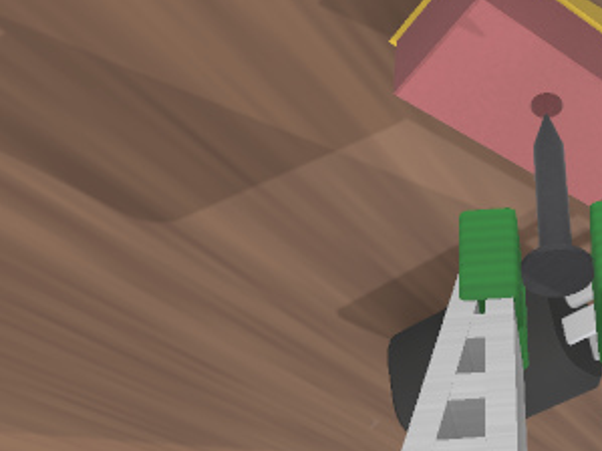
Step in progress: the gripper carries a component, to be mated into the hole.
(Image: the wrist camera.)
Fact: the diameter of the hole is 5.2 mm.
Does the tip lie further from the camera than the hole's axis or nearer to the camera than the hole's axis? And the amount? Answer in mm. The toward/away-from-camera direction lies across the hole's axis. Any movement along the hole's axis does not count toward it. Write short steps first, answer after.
Tip at (546, 115), hole at (546, 105)
Gap along the axis ≈ 8.7 mm
Pushed straight in, it lands at (543, 76)
Its miss has a component of 29.1 px nearer to the camera
Scale that way ≈ 5.12 px/mm
Offset = 29.1 / 5.12 = 5.7 mm
=> Nearer, 5.7 mm
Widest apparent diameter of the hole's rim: 33 px
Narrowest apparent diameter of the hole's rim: 25 px
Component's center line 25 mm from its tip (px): (555, 245)
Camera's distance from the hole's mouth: 14.8 cm
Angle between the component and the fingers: 0 deg
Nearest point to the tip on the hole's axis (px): (549, 144)
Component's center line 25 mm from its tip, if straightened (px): (555, 245)
